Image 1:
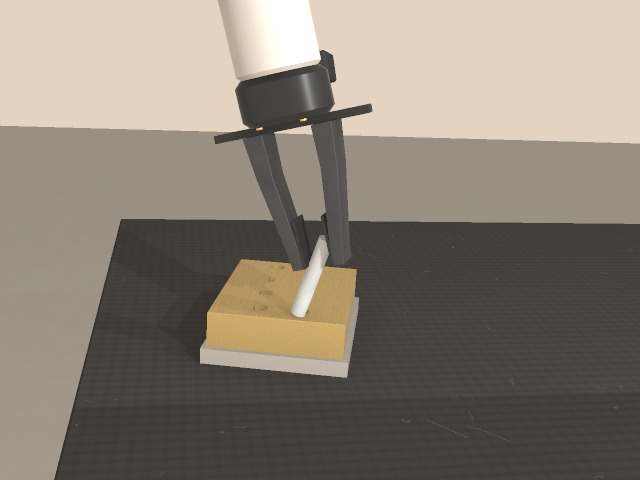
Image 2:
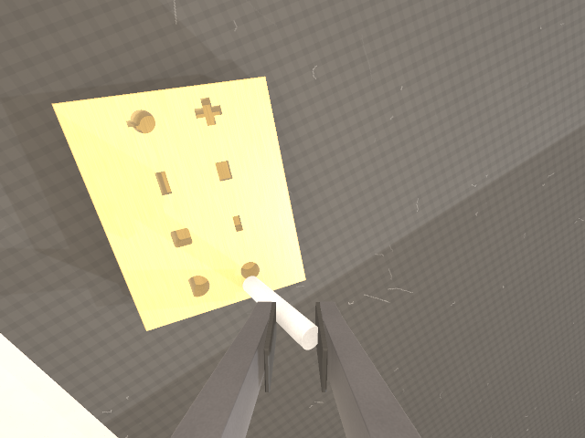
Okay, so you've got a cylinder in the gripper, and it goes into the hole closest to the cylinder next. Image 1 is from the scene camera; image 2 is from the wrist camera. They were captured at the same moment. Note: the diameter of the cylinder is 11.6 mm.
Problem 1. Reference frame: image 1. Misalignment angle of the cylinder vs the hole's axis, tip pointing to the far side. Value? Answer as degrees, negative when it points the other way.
6
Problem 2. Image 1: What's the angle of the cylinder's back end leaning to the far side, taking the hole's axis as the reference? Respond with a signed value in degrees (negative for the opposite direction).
-6
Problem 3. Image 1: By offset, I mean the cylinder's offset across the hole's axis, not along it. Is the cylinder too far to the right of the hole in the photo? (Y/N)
N
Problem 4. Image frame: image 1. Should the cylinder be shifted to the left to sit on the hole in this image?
No
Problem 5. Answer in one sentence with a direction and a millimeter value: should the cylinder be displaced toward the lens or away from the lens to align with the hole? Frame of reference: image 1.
It should be displaced 8.5 mm away from the lens.
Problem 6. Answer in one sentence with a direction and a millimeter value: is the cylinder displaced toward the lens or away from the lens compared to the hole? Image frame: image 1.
It is displaced 8.5 mm toward the lens.
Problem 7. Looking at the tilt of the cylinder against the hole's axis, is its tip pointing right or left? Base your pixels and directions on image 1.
Left
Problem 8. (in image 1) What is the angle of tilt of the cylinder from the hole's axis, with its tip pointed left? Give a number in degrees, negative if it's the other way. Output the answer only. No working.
16
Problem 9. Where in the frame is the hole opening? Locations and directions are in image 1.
(301, 311)
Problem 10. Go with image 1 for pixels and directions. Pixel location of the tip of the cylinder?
(297, 313)
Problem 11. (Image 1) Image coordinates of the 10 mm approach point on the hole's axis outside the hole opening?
(302, 299)
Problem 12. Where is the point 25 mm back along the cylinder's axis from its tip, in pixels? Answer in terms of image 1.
(308, 286)
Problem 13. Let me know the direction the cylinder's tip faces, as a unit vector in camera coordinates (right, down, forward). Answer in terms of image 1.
[-0.33, 0.86, 0.38]
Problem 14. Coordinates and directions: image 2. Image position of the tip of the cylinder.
(250, 284)
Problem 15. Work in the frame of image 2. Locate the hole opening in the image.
(250, 270)
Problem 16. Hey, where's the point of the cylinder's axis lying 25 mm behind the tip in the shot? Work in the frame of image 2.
(268, 300)
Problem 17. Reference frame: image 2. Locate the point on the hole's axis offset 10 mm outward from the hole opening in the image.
(252, 276)
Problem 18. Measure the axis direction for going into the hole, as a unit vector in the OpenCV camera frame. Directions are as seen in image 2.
[-0.29, -0.22, 0.93]
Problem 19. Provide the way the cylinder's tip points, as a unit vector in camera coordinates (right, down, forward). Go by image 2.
[-0.56, -0.21, 0.80]
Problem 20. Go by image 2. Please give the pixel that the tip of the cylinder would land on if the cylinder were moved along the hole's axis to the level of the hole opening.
(250, 283)
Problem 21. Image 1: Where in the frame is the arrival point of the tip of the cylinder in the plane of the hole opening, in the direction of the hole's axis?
(297, 315)
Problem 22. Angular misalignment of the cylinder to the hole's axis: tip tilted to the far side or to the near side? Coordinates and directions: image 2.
Near side
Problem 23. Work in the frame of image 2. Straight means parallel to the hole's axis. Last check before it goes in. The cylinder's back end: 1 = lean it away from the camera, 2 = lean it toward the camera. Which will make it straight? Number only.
2
